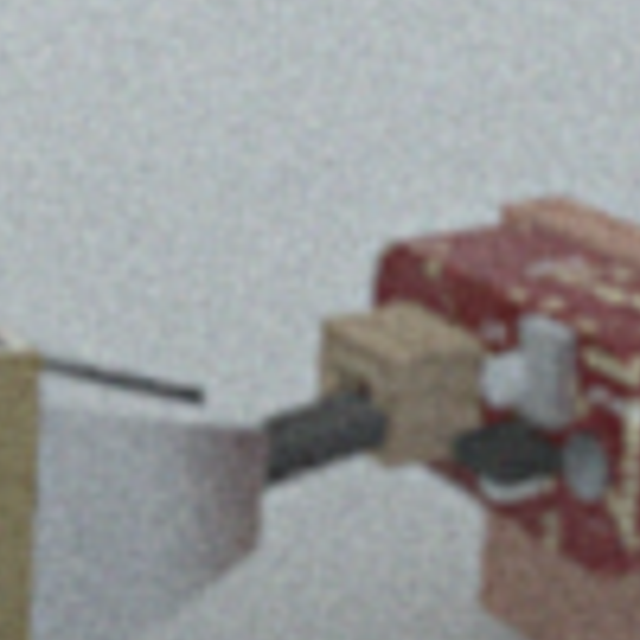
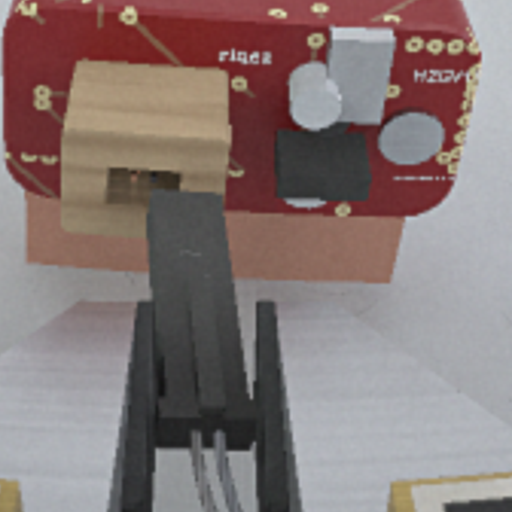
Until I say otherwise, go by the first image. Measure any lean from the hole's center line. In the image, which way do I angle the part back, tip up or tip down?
Tip down
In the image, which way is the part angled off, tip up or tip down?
Tip up
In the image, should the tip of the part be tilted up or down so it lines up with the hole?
down
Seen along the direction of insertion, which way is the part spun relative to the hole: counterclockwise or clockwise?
It's spun clockwise.
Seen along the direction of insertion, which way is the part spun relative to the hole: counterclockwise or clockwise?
It's spun clockwise.
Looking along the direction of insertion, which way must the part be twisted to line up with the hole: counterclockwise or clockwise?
counterclockwise
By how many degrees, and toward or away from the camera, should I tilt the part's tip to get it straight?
3 degrees, toward the camera.
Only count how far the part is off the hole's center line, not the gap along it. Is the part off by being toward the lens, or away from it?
Toward the lens, 3.2 mm.
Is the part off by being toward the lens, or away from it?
Toward the lens, 3.2 mm.
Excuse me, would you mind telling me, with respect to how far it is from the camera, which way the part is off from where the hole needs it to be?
Too near the camera
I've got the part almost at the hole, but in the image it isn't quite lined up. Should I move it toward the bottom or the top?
top
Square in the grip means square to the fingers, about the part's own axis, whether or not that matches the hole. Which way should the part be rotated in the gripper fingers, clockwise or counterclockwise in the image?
Counterclockwise
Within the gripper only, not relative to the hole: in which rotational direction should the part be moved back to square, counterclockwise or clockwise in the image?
Counterclockwise
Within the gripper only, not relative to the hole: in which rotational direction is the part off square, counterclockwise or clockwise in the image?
Clockwise
